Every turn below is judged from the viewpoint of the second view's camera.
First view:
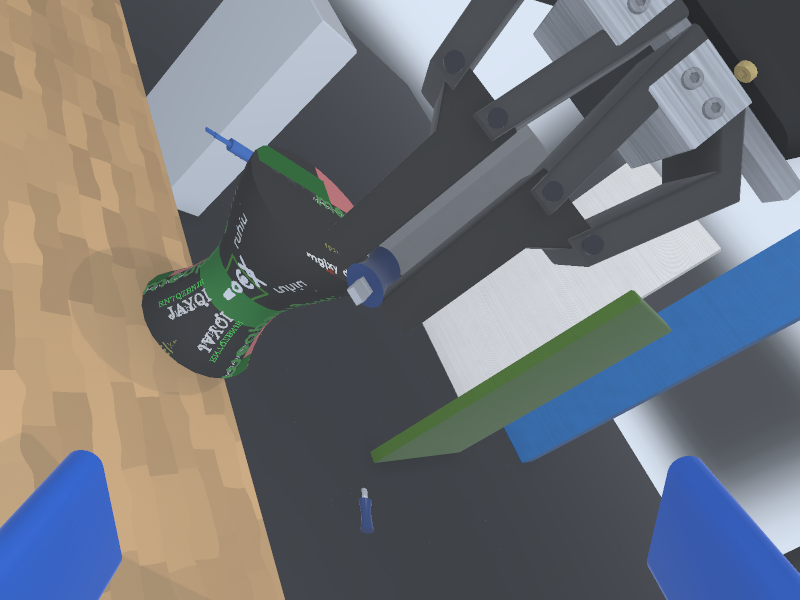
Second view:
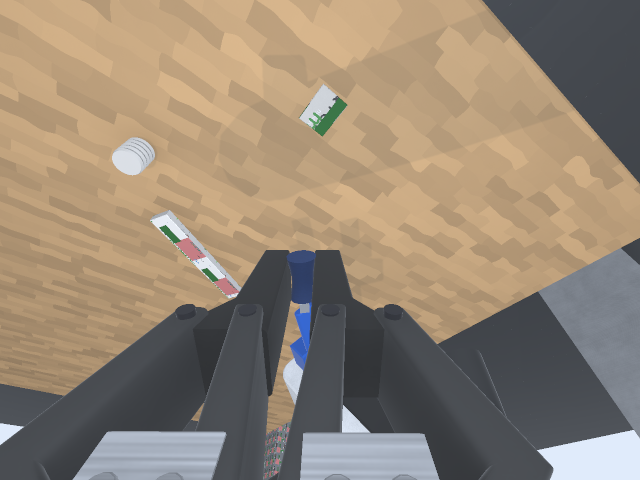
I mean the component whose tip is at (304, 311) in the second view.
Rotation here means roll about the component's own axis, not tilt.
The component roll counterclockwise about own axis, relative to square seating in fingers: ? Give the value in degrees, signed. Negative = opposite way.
8

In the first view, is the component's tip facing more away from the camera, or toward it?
Toward
